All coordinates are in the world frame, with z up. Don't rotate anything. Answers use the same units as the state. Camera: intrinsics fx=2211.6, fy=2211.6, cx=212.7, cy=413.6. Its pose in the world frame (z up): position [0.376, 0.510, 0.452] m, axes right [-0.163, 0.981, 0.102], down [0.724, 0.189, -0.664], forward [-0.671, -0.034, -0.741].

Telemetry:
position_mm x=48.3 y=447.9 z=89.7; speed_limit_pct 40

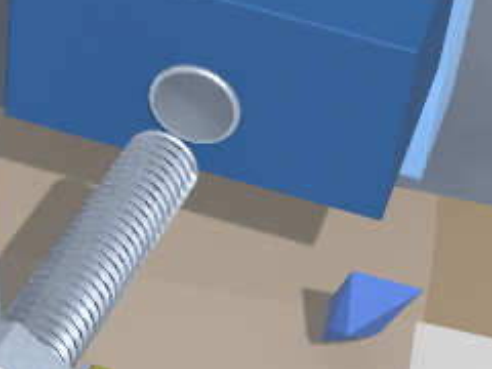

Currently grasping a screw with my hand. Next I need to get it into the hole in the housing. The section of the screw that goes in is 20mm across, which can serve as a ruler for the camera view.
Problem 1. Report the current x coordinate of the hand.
48.3

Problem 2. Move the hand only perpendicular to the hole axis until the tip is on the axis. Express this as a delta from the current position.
x=0.4 y=2.7 z=7.4
